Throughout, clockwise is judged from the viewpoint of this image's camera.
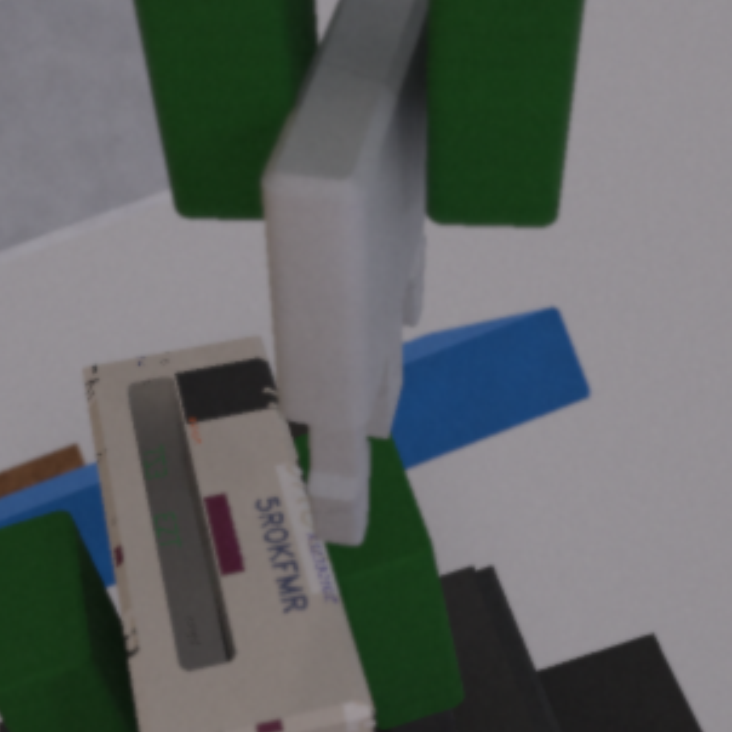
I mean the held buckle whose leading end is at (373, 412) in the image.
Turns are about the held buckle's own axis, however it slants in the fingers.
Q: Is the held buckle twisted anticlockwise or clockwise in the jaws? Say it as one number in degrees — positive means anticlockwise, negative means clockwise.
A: -8.3

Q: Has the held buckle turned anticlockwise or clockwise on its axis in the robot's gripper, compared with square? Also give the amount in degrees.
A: clockwise, 8.3°
